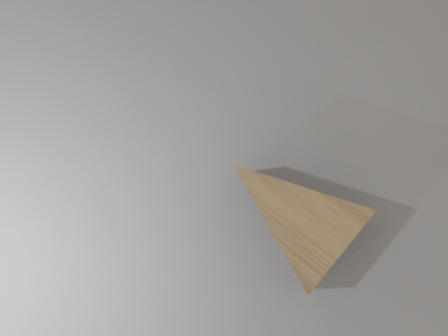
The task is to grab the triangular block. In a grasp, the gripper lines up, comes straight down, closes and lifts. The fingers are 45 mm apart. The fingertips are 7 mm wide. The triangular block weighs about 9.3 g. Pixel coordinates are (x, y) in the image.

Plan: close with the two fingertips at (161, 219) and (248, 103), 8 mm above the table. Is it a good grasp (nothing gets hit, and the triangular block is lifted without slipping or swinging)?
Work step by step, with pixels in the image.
Way in: clear.
Between the pads: nothing. They close 6 mm to the side of it.
Answer: No
